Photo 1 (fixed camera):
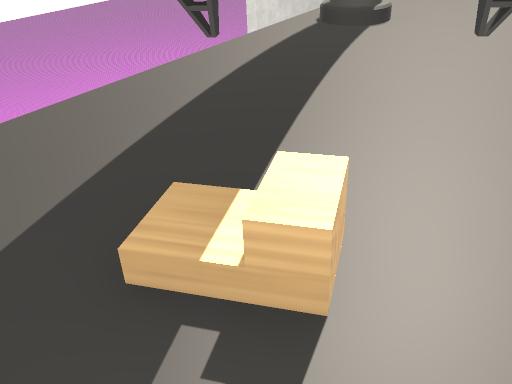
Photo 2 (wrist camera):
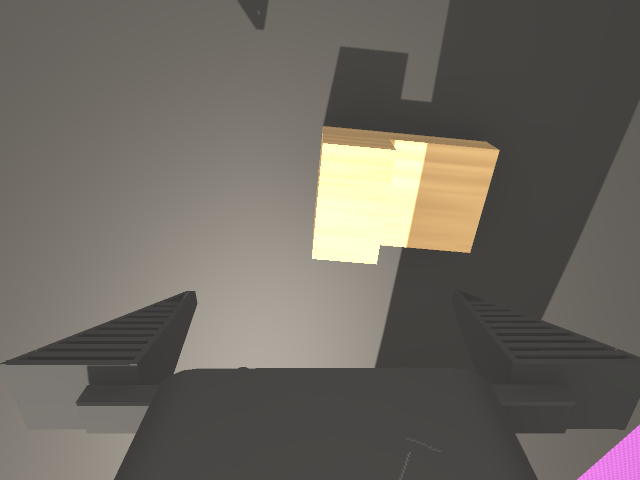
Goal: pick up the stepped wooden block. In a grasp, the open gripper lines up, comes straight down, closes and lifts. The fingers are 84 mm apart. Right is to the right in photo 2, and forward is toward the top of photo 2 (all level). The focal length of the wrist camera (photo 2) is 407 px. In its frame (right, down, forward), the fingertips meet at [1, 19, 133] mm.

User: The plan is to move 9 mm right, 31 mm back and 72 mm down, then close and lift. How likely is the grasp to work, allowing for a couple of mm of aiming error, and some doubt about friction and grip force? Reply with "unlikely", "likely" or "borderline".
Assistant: unlikely

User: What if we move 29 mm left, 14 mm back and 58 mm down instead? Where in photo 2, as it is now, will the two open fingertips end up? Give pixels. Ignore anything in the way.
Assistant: [173, 252] and [350, 252]

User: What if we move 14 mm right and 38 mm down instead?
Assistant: [254, 245] and [459, 244]

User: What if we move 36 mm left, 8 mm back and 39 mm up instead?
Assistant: [14, 409] and [347, 409]

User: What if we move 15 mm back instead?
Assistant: [202, 333] and [446, 333]

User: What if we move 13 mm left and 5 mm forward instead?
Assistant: [154, 285] and [414, 284]

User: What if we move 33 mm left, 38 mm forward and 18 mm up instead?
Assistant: [21, 208] and [360, 206]

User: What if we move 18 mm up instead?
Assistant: [179, 332] and [470, 331]
